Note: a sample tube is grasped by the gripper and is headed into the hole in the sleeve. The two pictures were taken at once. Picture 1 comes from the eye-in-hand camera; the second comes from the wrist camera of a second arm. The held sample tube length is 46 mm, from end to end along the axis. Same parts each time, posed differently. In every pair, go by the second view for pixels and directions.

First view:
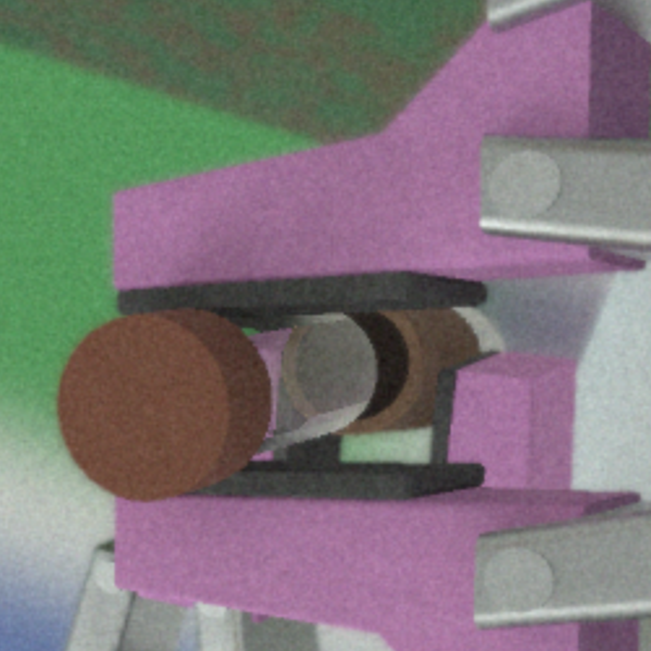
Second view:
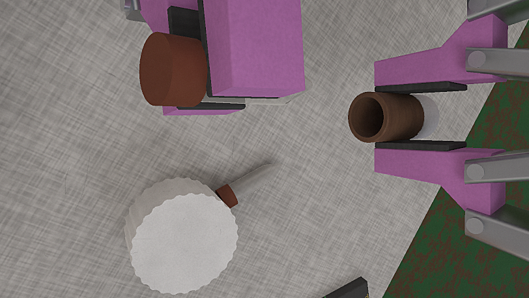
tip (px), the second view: (308, 85)
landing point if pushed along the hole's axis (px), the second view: (363, 89)

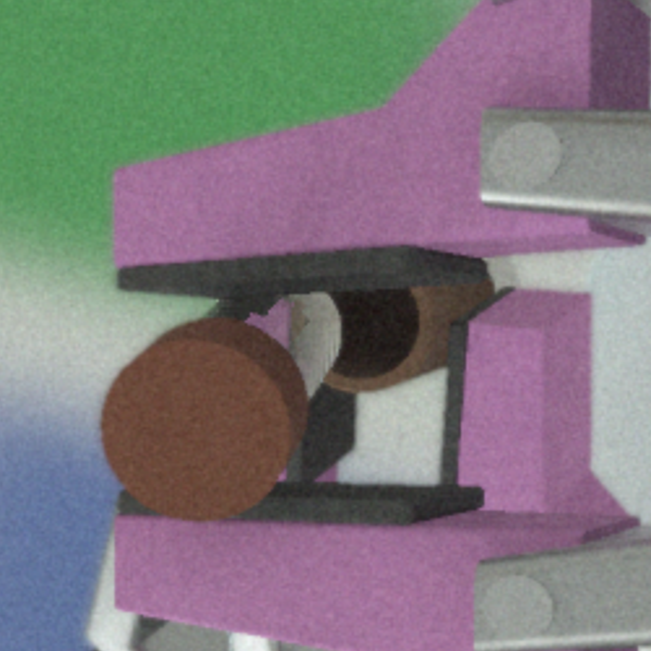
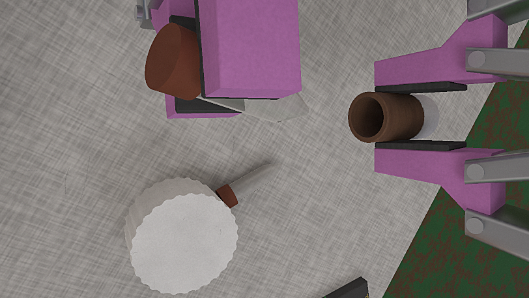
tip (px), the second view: (305, 111)
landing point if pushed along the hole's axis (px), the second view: (357, 111)

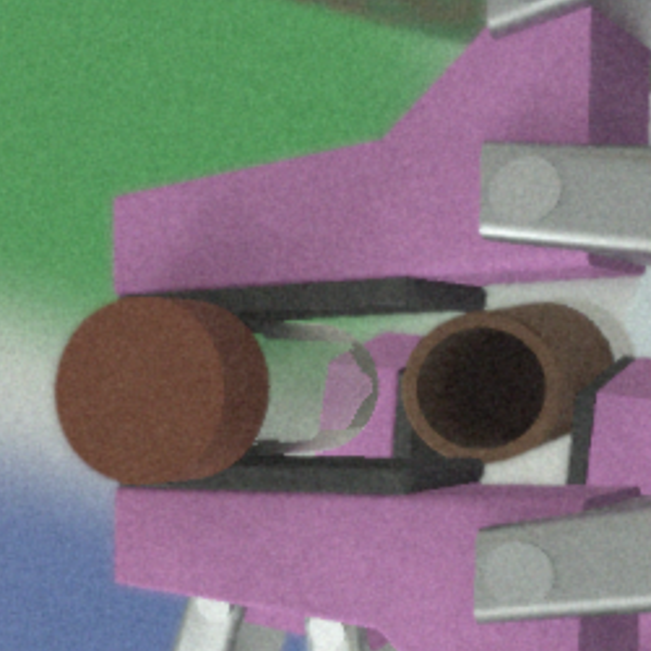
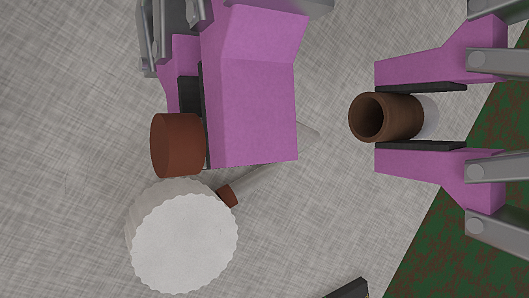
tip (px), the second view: (316, 136)
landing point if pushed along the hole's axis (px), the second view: (363, 133)
